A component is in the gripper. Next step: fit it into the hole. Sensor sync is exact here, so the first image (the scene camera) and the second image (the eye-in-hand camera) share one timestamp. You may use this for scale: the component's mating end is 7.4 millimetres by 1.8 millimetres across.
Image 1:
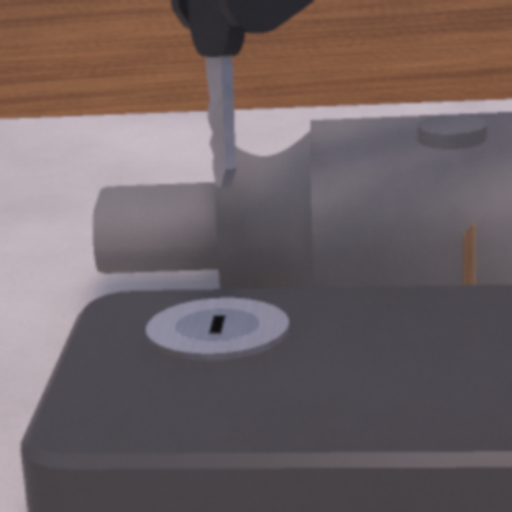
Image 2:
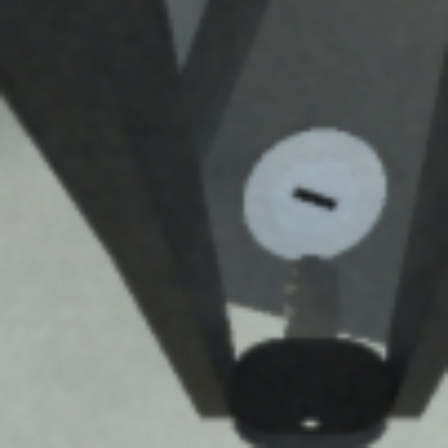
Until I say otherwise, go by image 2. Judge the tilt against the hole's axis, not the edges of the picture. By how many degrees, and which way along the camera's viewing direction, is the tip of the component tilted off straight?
8° away from the camera
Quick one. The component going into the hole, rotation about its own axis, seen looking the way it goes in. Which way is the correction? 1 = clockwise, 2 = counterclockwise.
1
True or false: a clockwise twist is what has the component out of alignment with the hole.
False
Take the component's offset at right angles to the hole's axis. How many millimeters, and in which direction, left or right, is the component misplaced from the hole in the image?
3.6 mm, left
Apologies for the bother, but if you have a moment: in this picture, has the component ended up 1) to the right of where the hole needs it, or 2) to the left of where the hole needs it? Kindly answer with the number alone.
2
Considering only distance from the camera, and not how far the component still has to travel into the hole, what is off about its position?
It is too close to the camera
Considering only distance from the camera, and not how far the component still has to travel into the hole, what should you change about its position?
Move it farther from the camera
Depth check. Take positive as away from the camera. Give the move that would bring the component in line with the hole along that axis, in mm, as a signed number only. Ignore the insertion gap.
+5.4
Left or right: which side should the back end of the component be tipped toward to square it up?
Right
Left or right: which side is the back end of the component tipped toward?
Left
